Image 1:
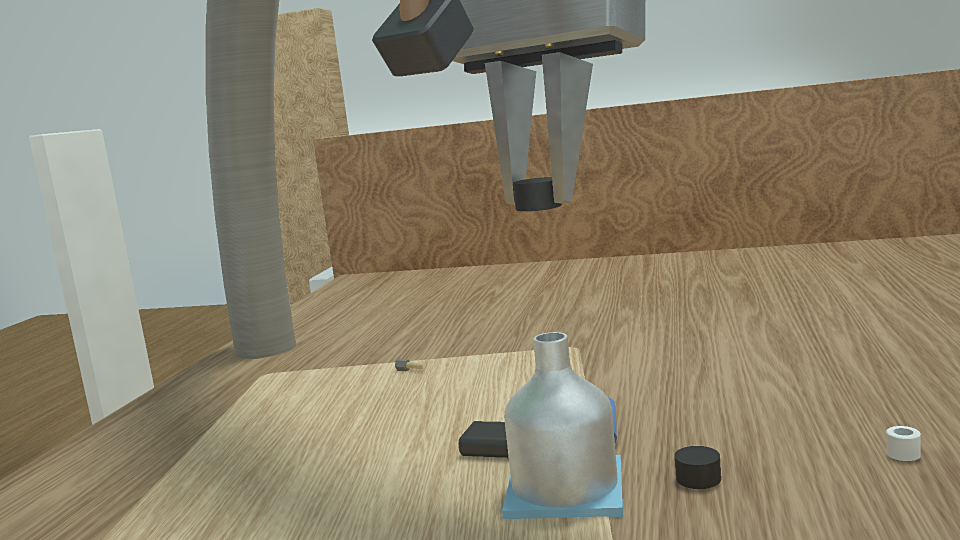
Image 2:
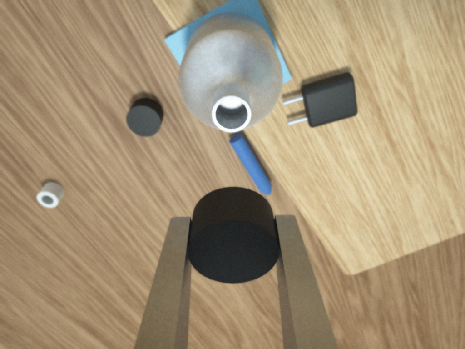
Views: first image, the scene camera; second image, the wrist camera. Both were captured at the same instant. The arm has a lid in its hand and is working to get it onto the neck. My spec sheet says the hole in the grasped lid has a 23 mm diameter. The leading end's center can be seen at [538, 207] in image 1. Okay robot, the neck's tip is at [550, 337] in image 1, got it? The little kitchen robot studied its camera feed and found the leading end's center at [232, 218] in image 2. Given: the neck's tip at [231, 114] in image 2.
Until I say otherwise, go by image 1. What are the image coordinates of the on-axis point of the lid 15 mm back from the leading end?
[536, 182]
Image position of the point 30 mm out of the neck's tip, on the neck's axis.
[545, 289]
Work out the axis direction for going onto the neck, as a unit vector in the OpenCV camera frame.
[0.11, 0.97, 0.20]
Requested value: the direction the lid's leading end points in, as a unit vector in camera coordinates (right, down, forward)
[0.11, 0.97, 0.20]
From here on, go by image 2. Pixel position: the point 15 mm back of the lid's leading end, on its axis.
[233, 251]
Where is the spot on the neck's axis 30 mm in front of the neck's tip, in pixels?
[232, 142]
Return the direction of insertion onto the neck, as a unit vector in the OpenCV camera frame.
[-0.01, -0.57, 0.82]
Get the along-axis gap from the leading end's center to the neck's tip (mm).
80 mm
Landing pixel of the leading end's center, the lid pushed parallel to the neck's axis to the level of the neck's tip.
[230, 116]
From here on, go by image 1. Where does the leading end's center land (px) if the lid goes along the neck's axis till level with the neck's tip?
[551, 336]
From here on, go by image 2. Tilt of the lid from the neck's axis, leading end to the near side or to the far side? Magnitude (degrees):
0°
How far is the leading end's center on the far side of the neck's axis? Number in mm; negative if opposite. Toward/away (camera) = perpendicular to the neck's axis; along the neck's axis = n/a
1
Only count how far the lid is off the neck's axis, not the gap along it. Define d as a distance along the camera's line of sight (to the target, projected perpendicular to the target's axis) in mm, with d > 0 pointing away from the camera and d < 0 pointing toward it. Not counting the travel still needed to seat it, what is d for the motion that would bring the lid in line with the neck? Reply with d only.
-1
